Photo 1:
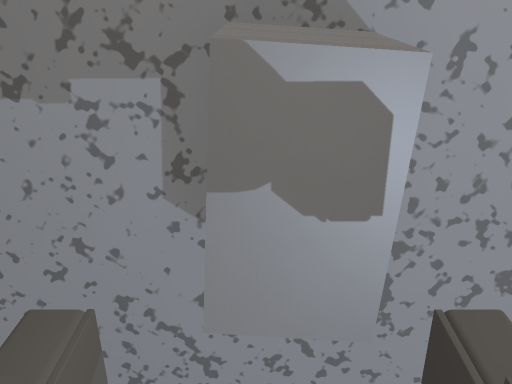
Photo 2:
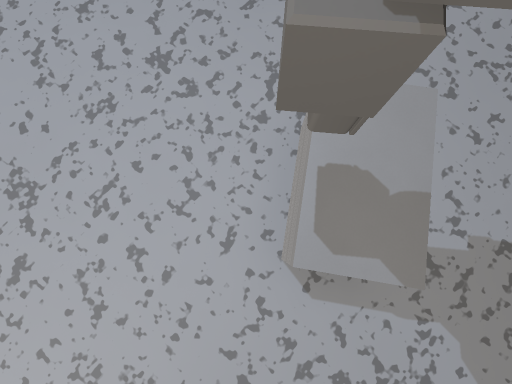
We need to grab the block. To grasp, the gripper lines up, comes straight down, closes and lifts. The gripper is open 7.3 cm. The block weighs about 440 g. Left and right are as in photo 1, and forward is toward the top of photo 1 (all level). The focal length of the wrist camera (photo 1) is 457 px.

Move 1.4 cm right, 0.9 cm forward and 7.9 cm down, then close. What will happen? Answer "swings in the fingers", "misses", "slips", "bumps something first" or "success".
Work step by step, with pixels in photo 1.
Open fingertips: (204, 180) and (398, 179)
Their height above the table: 5.0 cm
Way in: clear.
The fingers overlap it by 2.7 cm from their tips.
Width at the pads: 6.3 cm
Once gripped, the pads press on it head-on.
Weight: about 440 g
Center of mass: (294, 169), 0.1 cm horizontally from the middle of where it's gripped
The pads can hold that.
Answer: success
